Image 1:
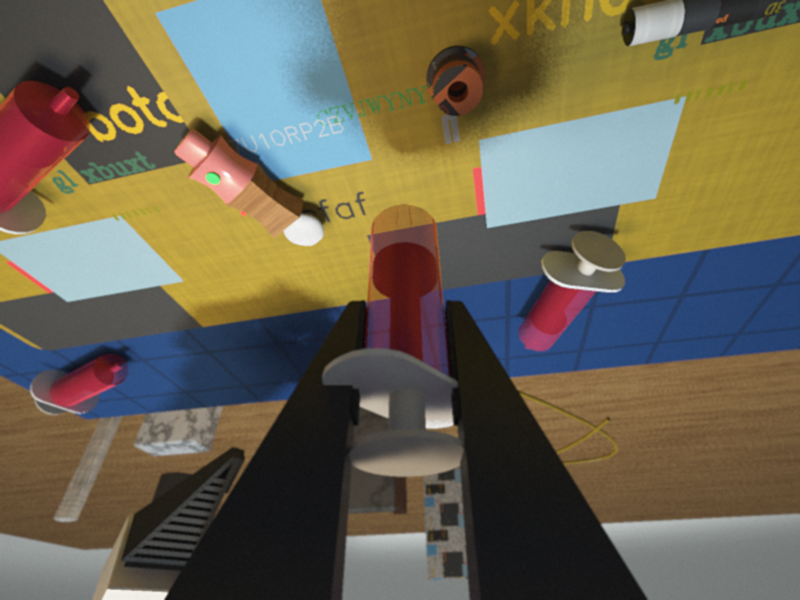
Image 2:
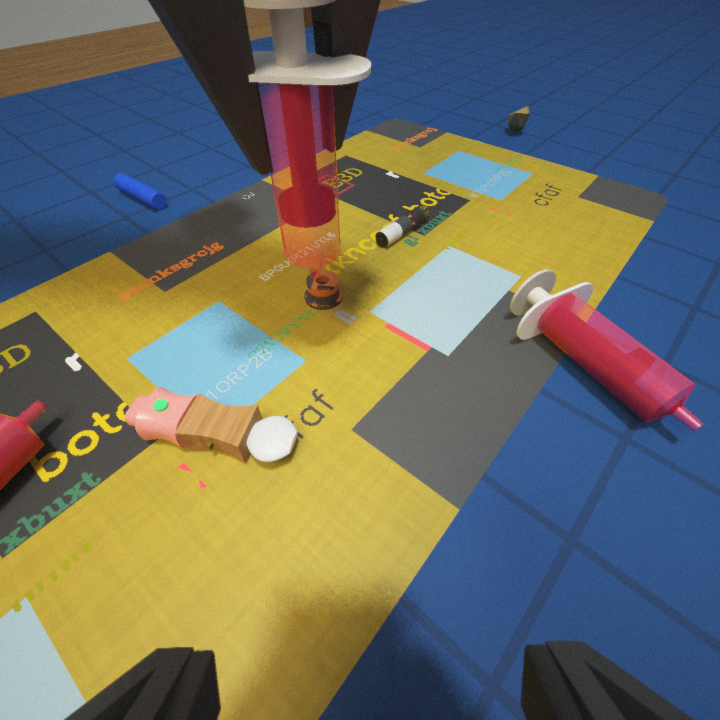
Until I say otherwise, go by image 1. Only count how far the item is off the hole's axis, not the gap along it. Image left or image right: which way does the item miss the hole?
Image left
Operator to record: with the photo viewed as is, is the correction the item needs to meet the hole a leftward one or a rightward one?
Rightward
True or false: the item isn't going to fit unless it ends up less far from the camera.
True
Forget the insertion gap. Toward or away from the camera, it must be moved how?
Toward the camera
